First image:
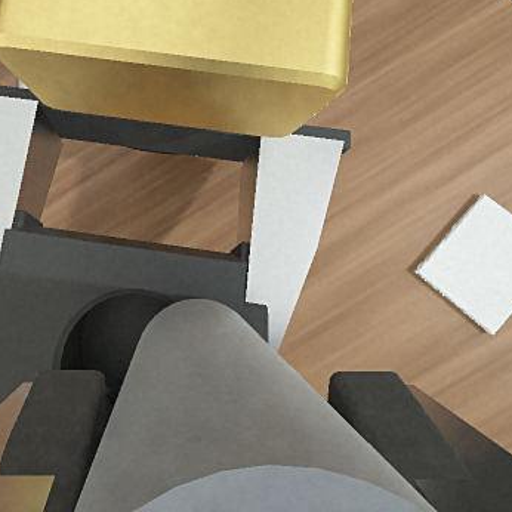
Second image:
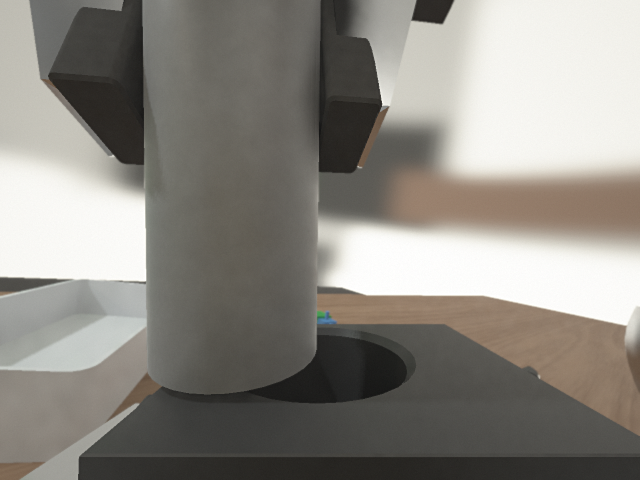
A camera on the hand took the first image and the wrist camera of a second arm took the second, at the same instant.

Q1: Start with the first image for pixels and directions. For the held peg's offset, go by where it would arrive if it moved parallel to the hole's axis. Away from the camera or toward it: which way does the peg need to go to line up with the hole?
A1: away

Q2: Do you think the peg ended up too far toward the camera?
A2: Yes

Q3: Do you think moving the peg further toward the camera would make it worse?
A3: Yes

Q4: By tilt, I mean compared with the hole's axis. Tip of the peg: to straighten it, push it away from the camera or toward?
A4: Toward

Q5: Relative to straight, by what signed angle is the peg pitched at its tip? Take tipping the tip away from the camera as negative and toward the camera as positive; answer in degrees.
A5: -4.5°

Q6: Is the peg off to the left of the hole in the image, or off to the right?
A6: It's off to the right.
